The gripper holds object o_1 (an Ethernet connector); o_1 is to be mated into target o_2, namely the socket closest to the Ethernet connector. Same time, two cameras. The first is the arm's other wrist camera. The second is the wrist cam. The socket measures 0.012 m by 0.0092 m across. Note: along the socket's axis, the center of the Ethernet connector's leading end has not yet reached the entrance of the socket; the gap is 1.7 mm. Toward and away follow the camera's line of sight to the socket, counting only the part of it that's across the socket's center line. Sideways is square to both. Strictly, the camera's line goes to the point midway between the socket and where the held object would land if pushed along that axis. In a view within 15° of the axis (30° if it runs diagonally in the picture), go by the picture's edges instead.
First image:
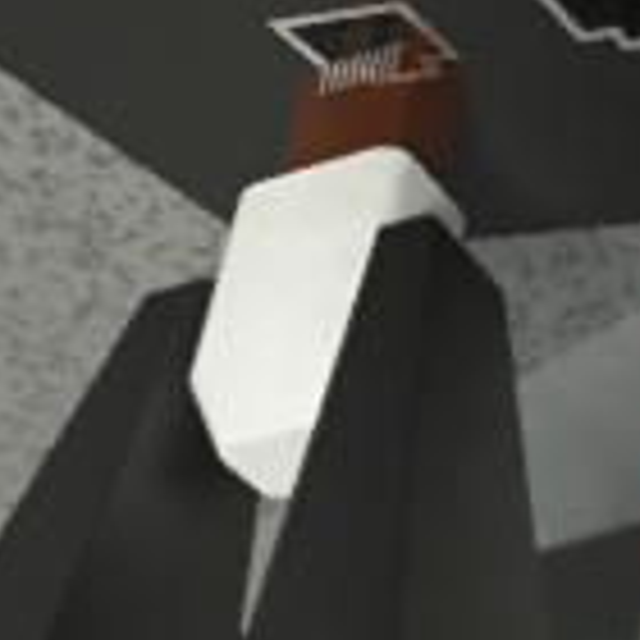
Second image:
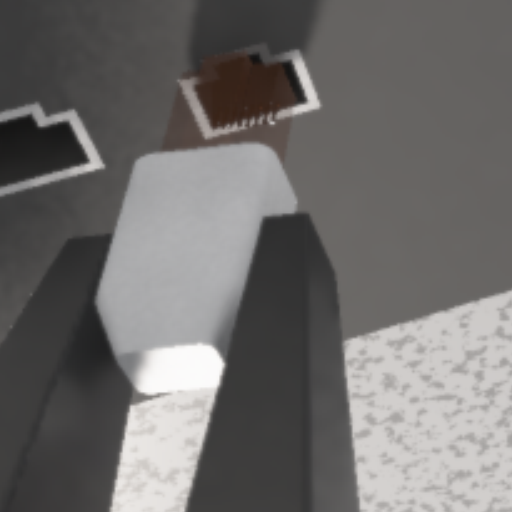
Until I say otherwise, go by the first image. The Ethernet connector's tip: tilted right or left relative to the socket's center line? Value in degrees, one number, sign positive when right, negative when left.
-4
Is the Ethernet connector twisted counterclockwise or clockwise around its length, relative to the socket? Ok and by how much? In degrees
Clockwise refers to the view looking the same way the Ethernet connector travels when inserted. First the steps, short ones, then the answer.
Across its tip, its midline runs from (326, 91) to (442, 56)
Matched to the socket, that would run from (327, 92) to (441, 55)
So it's rolled about 2° clockwise
So: 2 deg clockwise
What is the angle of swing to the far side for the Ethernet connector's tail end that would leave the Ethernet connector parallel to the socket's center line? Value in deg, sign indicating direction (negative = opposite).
14
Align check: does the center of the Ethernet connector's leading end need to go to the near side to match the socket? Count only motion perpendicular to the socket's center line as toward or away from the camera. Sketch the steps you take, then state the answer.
The first image: tip at (384, 73), socket at (365, 39)
The second image: tip at (240, 84), socket at (251, 94)
Let g be the gap along the axis, d the offset away from the first image's camera, and s the offset to the right in the first image
s ≈ 2.4 mm
In the first image it looks 2.5 mm out along the axis: 0.88 g + 0.48 d = 2.5
In the second image it looks -1.3 mm out along the axis: 0.59 g - 0.72 d - 0.37 s = -1.3
Solving: g = 1.7 mm, d = 2.0 mm
So: yes
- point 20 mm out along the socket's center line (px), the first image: (298, 242)
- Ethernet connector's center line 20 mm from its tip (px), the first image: (345, 252)
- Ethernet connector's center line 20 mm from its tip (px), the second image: (210, 215)
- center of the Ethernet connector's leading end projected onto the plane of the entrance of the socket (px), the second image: (240, 75)
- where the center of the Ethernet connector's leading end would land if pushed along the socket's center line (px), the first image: (389, 57)
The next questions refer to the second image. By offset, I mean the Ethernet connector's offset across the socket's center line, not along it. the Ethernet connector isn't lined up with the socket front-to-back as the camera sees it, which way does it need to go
back, away from the camera
